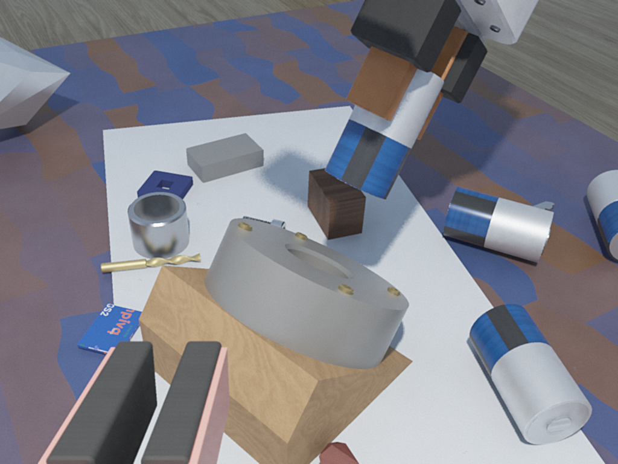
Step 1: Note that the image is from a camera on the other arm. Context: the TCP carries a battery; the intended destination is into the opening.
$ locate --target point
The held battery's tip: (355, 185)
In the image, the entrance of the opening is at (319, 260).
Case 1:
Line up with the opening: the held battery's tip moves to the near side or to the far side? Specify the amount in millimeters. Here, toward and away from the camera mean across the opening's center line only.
Hard to tell from this view: somewhere between 3.0 mm to the near side and 8.0 mm to the far side. A closer look or another angle would help.
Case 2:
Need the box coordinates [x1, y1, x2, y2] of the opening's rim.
[288, 245, 349, 276]
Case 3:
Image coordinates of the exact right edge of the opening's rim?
(350, 275)
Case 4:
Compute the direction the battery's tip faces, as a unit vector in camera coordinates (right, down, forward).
[-0.43, 0.89, 0.16]
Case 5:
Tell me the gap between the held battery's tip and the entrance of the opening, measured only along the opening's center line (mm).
41.1
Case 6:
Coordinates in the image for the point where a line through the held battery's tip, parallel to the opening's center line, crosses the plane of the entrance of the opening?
(319, 260)
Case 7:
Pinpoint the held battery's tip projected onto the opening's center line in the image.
(355, 185)
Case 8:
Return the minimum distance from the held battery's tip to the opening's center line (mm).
0.0
